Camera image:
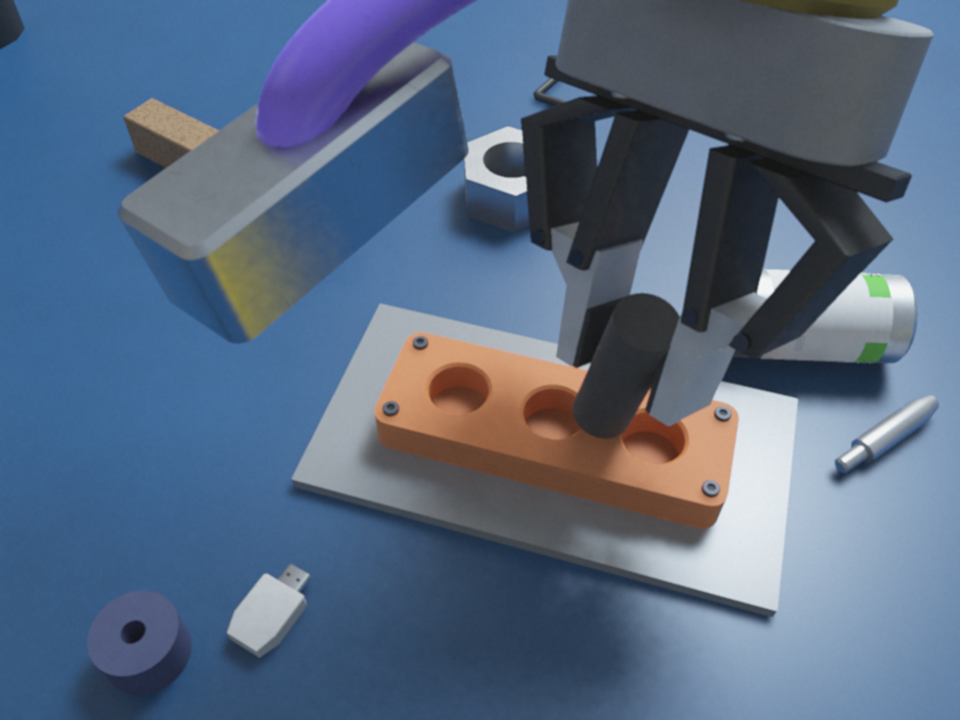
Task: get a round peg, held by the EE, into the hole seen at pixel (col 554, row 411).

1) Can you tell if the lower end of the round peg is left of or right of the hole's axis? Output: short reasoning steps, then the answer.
Tip at (601, 411), hole at (554, 411)
Gap along the axis ≈ 4.5 mm
Pushed straight in, it lands at (600, 420)
Its miss has a component of 46.8 px right
Scale that way ≈ 3.12 px/mm
Offset = 46.8 / 3.12 = 15.0 mm
So: Right

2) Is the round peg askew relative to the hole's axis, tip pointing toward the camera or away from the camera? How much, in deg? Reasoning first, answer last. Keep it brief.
If it were straight, the round peg would be seen about 37° from end-on
It's seen about 31° from end-on
Its upper end leans 37 - 31 = 6° toward the camera, so its tip points away from the camera
So: 6° away

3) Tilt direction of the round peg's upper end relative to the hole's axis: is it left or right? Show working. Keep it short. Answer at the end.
Tip at (601, 411)
50 mm back along its center line: (645, 326)
If it were straight, that would be at (621, 304)
The difference has a component of 26.2 px right
At about 3.71 px/mm, that's 26.2 / 3.71 = 7.1 mm
Its upper end leans asin(7.1 / 50) = 8° that way, so its tip points left
So: Right

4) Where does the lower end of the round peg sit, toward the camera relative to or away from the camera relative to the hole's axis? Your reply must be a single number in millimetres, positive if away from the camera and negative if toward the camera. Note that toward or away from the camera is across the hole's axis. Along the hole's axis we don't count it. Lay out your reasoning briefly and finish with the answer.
Tip at (601, 411), hole at (554, 411)
Gap along the axis ≈ 4.5 mm
Pushed straight in, it lands at (600, 420)
Its miss has a component of 1.3 px toward the camera
Scale that way ≈ 2.5 px/mm
Offset = 1.3 / 2.5 = 0.5 mm
So: -0.5

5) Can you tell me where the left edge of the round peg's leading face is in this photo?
(572, 405)

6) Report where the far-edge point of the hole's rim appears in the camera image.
(558, 387)

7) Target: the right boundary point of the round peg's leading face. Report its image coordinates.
(631, 418)

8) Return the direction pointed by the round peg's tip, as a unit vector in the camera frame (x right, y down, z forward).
[-0.12, 0.51, 0.85]

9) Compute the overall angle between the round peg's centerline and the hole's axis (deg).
11
